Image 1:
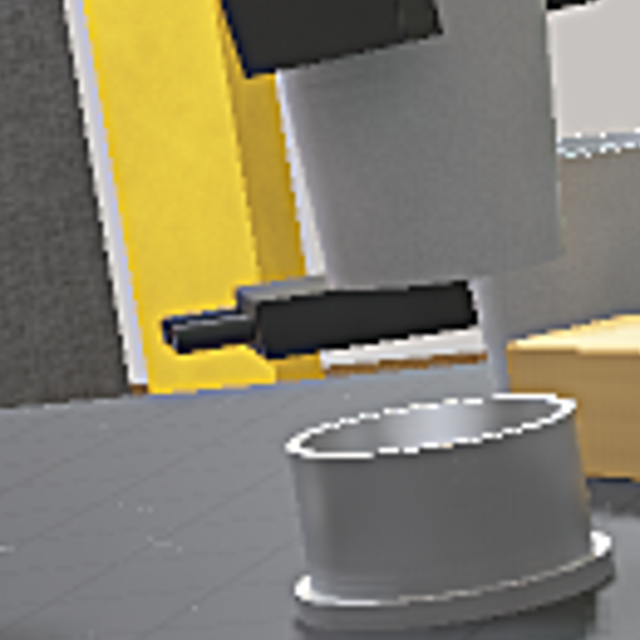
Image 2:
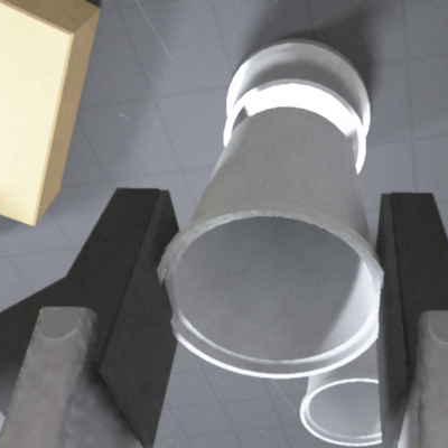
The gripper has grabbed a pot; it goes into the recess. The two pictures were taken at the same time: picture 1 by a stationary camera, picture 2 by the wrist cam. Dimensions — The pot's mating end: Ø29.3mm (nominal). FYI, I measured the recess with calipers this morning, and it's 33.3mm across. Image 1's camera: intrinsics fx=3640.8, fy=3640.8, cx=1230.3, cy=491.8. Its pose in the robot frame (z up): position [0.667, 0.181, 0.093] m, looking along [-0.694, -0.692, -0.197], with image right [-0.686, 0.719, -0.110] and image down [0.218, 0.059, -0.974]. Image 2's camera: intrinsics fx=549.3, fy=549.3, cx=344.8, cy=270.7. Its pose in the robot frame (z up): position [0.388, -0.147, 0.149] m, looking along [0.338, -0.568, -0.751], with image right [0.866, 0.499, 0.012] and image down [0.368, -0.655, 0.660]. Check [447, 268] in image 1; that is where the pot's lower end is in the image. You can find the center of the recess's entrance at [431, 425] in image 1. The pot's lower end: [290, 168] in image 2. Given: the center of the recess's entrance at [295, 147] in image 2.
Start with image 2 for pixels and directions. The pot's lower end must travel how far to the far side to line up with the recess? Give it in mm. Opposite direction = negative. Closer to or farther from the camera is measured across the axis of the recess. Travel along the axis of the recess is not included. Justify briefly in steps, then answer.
Image 2: leading end at [290, 168], recess at [295, 147]
Image 1: leading end at [447, 268], recess at [431, 425]
Let g be the gap along the axis, d the offset away from image 2's camera, and s the offset to the right in image 2
s ≈ -0.6 mm
In image 2 it looks 4.6 mm out along the axis: 0.48 g + 0.88 d = 4.6
In image 1 it looks 19.1 mm out along the axis: 0.99 g + 0.09 d - 0.12 s = 19.1
Solving: g = 19.7 mm, d = -5.5 mm
Answer: 5.5
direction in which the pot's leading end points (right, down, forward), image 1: [0.11, 0.97, 0.20]
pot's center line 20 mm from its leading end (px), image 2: [284, 221]
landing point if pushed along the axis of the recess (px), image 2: [295, 127]
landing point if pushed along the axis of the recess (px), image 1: [471, 422]

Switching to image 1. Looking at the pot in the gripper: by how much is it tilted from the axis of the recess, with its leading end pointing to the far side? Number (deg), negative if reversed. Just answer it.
0
